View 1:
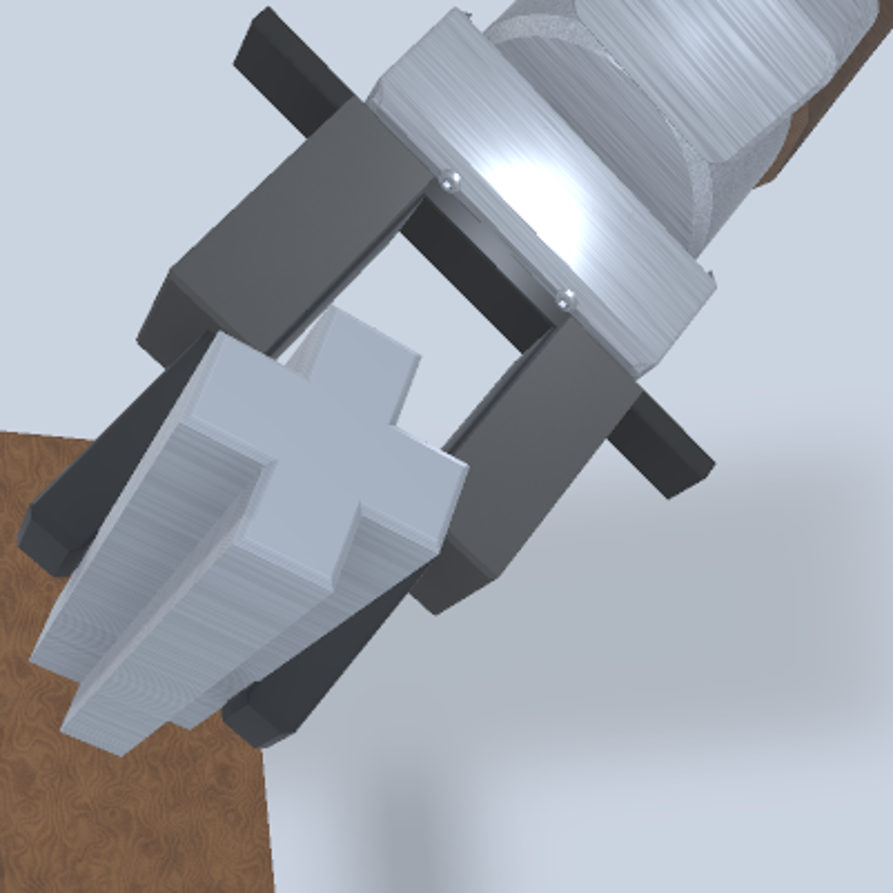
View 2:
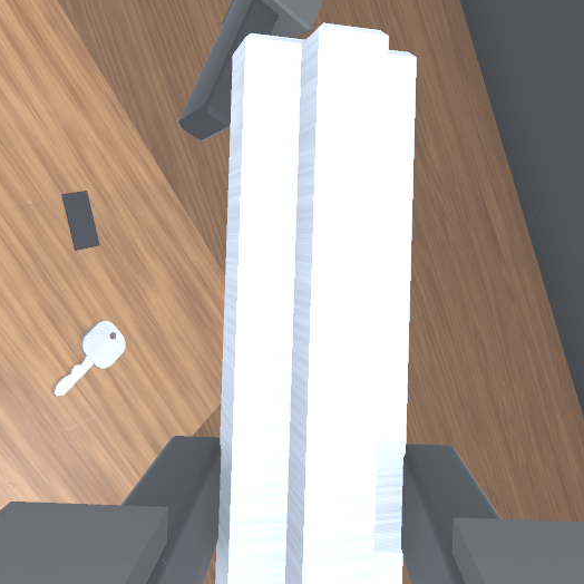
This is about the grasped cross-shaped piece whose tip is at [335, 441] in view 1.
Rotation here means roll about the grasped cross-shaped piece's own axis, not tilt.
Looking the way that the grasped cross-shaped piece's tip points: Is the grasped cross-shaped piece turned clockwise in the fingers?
Yes
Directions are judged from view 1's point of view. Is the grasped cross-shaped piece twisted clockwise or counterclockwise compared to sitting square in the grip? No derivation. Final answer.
Counterclockwise
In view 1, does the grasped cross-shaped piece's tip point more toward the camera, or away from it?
Toward
